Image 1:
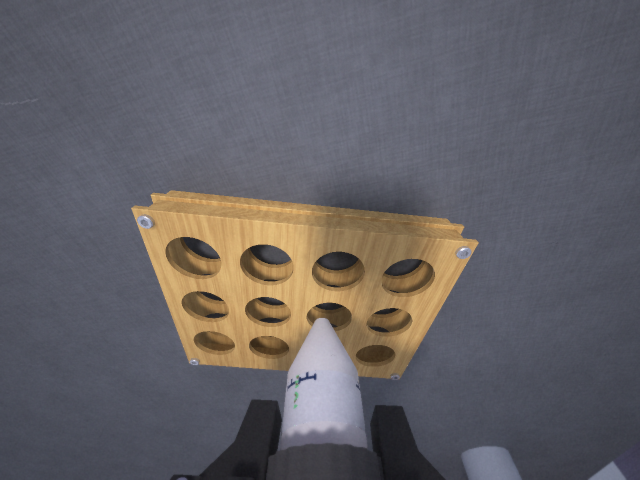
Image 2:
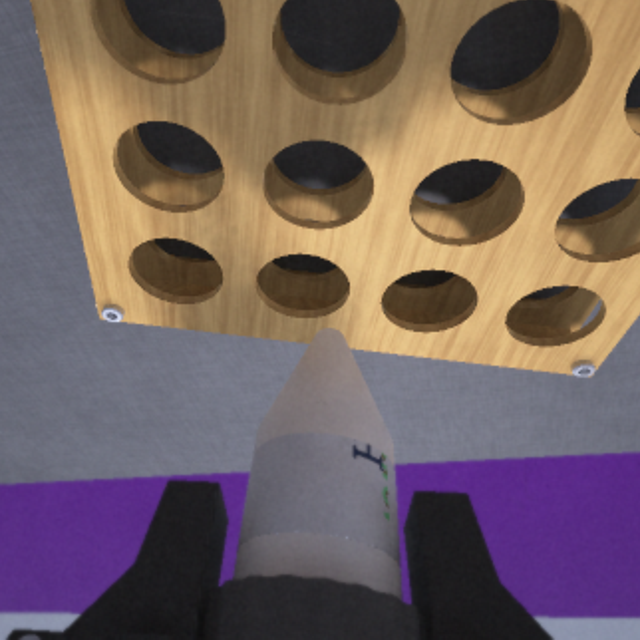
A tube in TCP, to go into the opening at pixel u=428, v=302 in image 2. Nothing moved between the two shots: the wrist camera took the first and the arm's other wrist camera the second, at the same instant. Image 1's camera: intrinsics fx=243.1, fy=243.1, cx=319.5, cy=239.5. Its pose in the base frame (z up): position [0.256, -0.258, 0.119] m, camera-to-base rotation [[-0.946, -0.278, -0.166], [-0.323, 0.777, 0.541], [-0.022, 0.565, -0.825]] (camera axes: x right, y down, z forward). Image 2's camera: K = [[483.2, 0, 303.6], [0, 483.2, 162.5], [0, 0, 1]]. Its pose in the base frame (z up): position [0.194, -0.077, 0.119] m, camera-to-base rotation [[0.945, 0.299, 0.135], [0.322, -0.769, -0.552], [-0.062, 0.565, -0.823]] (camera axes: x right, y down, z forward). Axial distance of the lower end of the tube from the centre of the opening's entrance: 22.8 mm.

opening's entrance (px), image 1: (266, 266)
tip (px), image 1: (321, 322)
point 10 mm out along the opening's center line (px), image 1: (262, 280)
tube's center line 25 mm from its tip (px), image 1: (322, 379)
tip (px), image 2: (329, 337)
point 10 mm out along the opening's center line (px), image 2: (434, 332)
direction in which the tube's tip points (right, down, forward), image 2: [0.09, -0.56, 0.82]
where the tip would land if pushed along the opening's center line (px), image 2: (331, 264)
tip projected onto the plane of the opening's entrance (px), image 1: (322, 286)
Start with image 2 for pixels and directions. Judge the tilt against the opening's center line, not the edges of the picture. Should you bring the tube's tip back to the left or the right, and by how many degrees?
The left, 2°
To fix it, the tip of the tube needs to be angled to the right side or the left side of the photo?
It needs to be angled to the left side.
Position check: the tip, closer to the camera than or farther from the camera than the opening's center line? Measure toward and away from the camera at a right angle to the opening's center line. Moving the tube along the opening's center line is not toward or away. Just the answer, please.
closer
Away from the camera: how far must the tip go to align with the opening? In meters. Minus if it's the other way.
0.0177
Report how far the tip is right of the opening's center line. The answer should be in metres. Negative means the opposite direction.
-0.0258
